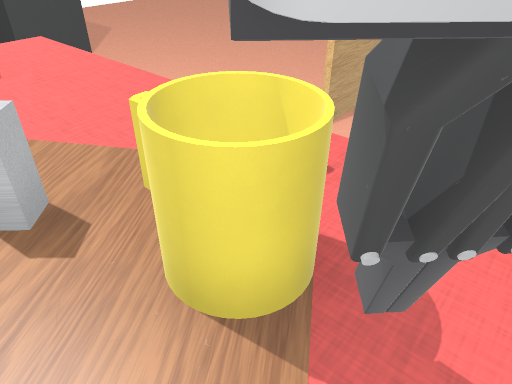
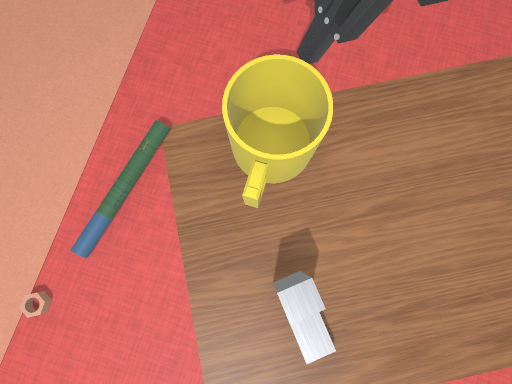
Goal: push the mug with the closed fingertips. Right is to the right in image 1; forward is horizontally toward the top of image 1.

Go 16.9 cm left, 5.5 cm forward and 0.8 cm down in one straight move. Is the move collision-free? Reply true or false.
false
